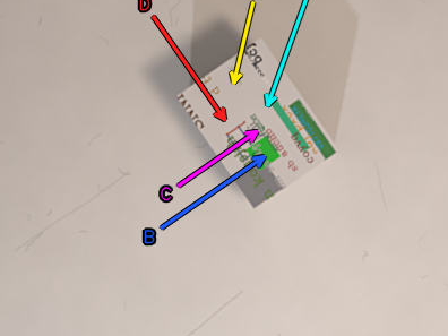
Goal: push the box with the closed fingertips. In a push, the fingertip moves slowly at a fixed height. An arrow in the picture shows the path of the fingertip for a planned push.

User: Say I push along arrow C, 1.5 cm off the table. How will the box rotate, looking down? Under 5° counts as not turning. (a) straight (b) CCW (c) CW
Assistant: a

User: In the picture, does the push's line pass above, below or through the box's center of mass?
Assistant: Through it

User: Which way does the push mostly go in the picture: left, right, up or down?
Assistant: right
